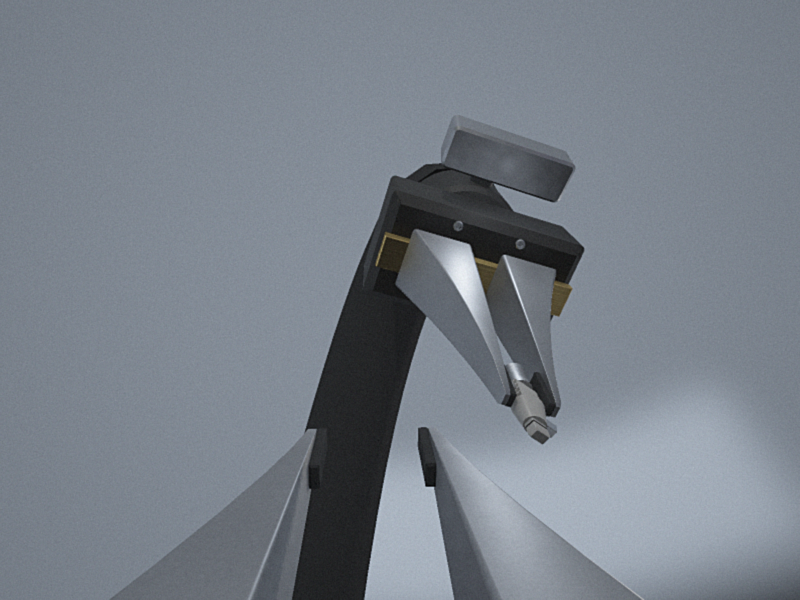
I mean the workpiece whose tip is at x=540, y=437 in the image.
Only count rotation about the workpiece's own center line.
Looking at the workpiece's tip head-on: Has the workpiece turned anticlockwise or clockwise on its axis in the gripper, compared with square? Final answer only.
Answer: clockwise
